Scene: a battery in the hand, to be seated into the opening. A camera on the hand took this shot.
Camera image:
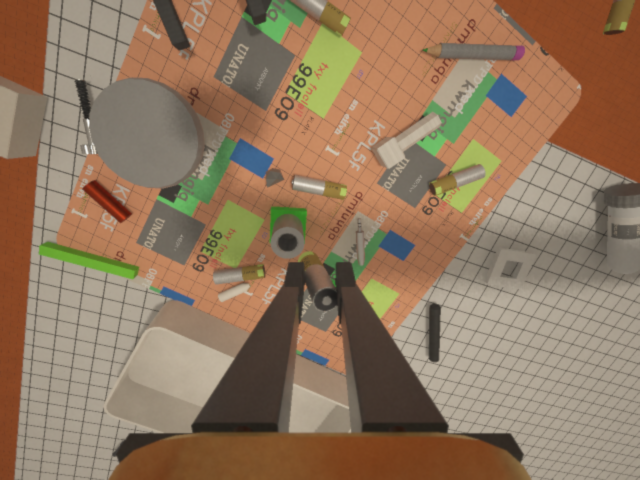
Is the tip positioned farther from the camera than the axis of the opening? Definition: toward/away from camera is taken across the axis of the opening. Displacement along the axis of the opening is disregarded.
no
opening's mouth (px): (287, 243)
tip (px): (308, 261)
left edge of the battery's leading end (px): (297, 262)
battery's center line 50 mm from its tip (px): (326, 300)
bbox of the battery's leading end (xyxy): [297, 251, 319, 271]
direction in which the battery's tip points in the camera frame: [-0.22, -0.33, 0.92]
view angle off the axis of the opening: 20.6°
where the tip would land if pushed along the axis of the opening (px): (305, 235)
